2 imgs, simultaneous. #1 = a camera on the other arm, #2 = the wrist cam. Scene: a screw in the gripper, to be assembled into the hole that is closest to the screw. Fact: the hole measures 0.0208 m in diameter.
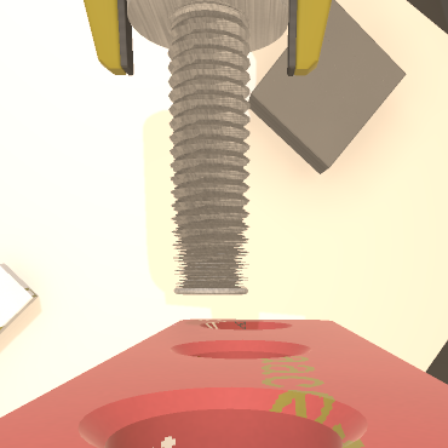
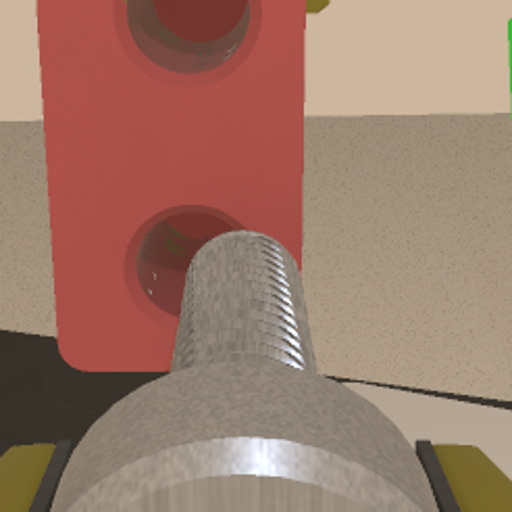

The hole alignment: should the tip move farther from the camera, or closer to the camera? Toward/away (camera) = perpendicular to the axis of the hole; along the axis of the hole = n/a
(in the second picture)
Farther

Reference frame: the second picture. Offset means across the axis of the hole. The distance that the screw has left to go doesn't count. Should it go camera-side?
No.
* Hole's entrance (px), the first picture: [246, 325]
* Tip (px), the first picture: [211, 293]
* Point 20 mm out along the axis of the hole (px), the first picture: [246, 247]
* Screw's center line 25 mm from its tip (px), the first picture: [210, 193]
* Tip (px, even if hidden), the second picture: [243, 282]
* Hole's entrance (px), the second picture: [192, 270]
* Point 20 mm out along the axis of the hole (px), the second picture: [185, 318]
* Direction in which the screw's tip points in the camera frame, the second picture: [0.01, -0.26, 0.97]
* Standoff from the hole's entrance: 8.2 mm
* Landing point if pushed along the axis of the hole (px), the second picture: [243, 265]
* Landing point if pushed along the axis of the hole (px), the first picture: [211, 325]
